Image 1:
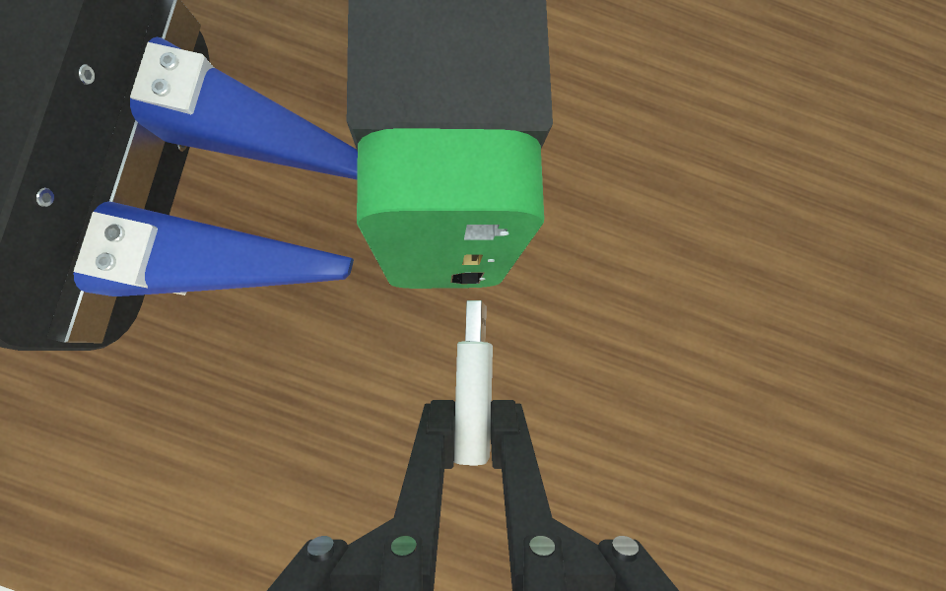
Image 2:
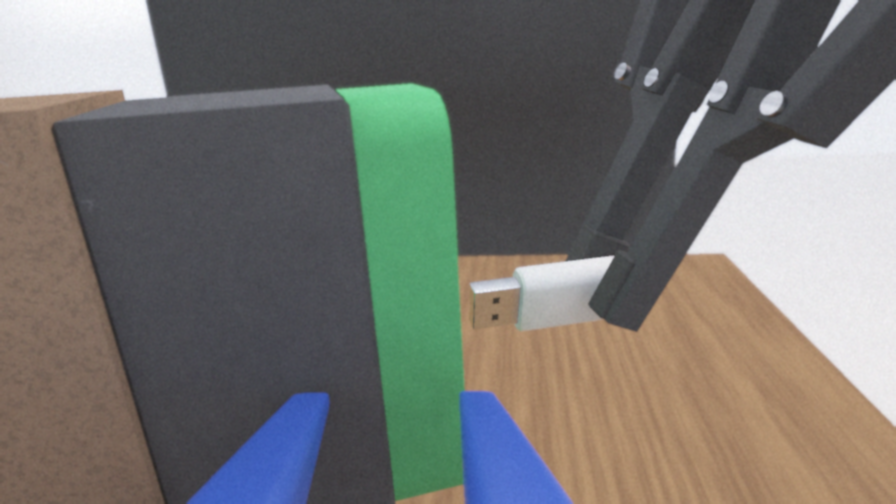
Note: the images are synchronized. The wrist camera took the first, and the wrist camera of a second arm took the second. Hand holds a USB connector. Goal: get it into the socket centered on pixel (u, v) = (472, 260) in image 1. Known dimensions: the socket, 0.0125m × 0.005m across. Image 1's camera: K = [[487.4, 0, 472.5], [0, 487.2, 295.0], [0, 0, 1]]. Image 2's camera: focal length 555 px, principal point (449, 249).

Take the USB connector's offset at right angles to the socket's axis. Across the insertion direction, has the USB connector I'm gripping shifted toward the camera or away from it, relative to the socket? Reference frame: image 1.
It has shifted away from the camera.
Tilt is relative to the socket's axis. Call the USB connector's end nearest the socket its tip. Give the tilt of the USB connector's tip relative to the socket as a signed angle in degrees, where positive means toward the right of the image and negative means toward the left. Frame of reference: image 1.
+3°
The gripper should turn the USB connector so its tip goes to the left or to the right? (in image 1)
So the tip goes to the left.
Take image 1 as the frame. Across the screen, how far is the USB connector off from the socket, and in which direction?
1.0 mm to the right
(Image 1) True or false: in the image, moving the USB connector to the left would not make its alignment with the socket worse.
True
